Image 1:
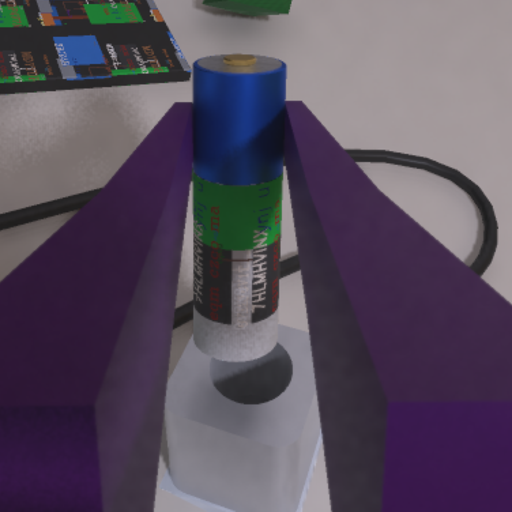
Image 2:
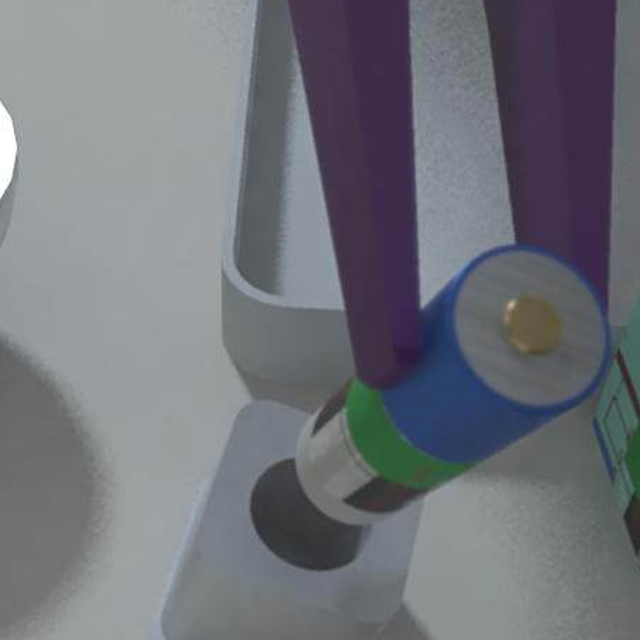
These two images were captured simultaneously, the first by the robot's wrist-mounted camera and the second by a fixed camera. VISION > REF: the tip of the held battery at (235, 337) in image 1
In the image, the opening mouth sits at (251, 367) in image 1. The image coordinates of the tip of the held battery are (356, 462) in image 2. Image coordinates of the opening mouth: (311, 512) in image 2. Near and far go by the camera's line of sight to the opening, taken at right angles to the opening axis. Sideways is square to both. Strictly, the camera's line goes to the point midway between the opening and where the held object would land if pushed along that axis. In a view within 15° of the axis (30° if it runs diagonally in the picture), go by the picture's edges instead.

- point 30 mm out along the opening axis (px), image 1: (251, 286)
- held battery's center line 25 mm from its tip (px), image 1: (236, 246)
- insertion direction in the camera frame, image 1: [0.01, 0.84, 0.54]
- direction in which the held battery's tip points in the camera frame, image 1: [-0.02, 0.96, 0.27]
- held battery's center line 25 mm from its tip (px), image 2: (405, 423)
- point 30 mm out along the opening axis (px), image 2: (363, 420)
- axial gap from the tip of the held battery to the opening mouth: 14.2 mm
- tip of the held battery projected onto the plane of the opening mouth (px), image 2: (332, 503)
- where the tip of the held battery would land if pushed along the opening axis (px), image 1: (235, 374)
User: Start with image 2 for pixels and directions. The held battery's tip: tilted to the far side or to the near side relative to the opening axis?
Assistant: far side
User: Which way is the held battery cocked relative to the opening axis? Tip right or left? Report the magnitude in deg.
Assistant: left, 8°
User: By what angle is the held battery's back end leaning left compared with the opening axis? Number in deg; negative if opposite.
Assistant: -8
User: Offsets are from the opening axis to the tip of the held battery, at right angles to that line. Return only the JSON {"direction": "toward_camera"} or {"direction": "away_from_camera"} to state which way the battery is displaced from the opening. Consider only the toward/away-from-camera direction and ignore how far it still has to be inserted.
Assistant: {"direction": "away_from_camera"}
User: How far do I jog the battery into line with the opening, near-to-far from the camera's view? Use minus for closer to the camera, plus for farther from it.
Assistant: -3.8 mm
